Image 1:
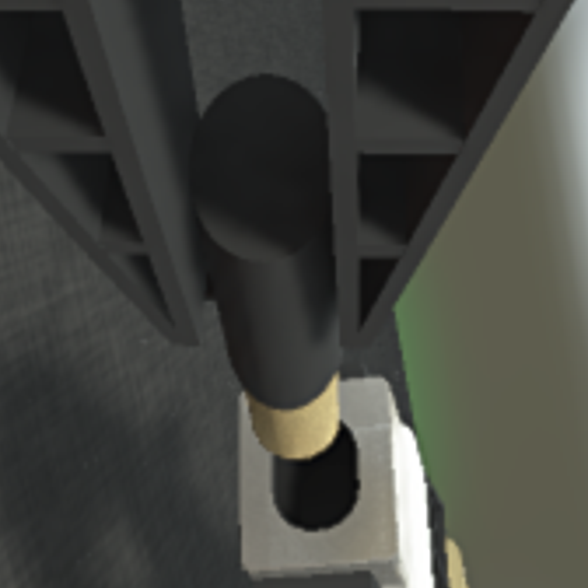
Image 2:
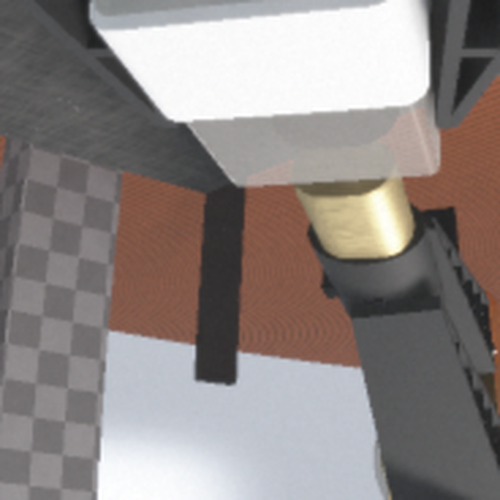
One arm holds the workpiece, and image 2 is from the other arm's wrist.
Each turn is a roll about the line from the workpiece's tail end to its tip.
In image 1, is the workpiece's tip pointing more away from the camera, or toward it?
away
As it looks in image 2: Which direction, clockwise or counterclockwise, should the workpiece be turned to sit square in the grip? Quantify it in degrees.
counterclockwise, 4°
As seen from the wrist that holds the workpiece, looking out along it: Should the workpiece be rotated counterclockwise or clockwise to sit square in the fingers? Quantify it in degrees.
clockwise, 4°
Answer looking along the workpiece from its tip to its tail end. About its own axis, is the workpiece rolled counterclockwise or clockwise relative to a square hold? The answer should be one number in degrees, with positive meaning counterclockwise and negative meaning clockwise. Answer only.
-4
